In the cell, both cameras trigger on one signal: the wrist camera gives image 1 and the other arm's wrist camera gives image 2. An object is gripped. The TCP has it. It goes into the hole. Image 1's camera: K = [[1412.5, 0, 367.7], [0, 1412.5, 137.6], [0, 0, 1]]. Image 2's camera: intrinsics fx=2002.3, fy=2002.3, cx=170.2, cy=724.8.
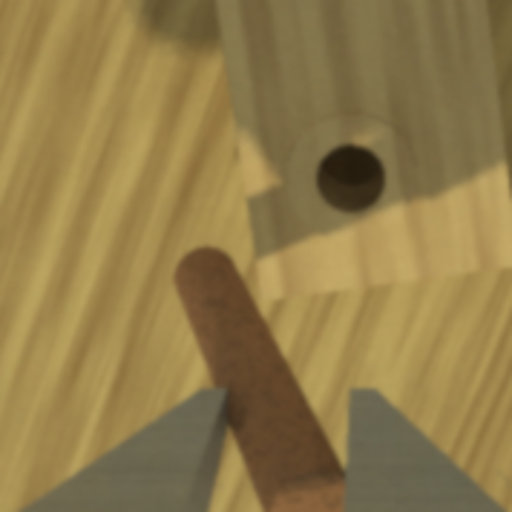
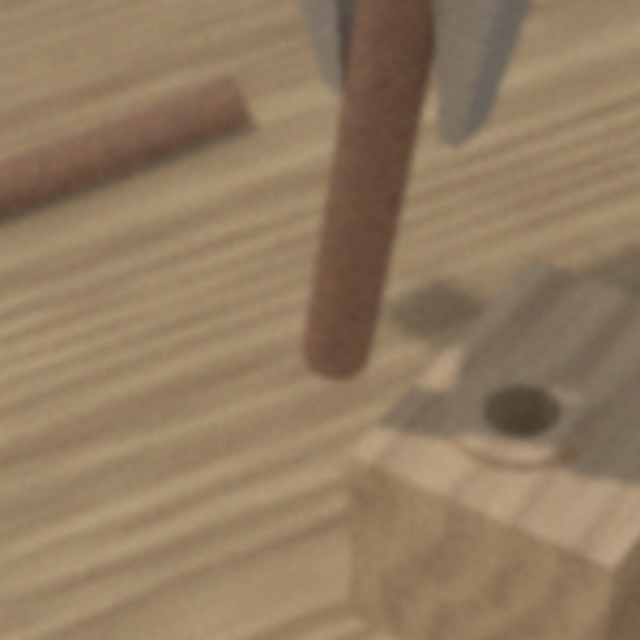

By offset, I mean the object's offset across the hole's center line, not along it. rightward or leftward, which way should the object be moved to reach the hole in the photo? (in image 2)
rightward

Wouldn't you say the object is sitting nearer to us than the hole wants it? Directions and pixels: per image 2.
No

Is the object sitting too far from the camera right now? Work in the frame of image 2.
Yes

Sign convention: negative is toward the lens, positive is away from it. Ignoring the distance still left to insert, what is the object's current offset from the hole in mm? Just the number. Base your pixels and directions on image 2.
3.3

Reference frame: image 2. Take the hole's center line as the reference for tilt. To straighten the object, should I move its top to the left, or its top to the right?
Top to the left

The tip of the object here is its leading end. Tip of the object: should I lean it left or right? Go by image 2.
Right.

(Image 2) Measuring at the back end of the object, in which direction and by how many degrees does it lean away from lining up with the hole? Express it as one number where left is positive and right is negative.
-8°

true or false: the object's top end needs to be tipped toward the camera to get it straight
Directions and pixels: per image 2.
false
